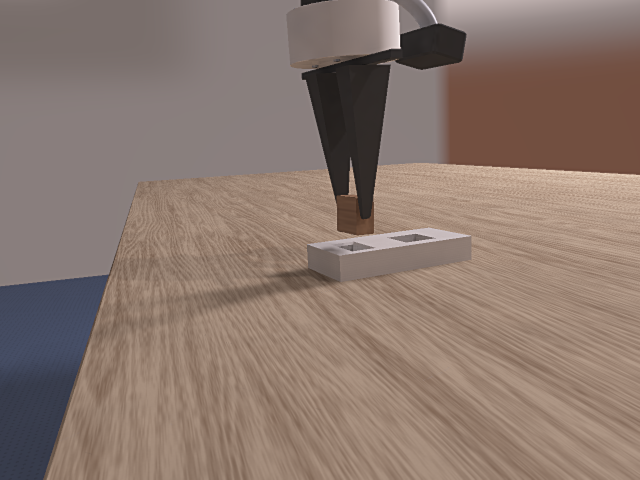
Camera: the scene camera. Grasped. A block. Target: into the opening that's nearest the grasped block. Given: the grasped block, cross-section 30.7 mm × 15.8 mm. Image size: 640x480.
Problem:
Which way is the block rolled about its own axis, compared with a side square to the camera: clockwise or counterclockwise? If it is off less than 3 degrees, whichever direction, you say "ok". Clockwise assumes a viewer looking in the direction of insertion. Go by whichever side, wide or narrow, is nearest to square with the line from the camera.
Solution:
counterclockwise
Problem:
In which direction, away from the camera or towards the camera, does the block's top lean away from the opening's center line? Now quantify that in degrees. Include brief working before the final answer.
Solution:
If it were straight, the block would be seen about 81° from end-on
It's seen about 82° from end-on
Its top leans 82 - 81 = 1° away from the camera, so its leading end points towards the camera
So: away, 1 degree
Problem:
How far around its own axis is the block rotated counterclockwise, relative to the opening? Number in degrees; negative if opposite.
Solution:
2
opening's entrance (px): (353, 246)
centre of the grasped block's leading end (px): (355, 232)
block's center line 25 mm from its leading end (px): (354, 201)
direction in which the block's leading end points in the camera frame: [0.02, 0.99, 0.15]
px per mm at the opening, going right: 1.2
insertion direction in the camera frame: [0.05, 0.98, 0.17]
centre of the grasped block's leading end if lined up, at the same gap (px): (352, 232)
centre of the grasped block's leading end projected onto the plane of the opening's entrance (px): (355, 247)
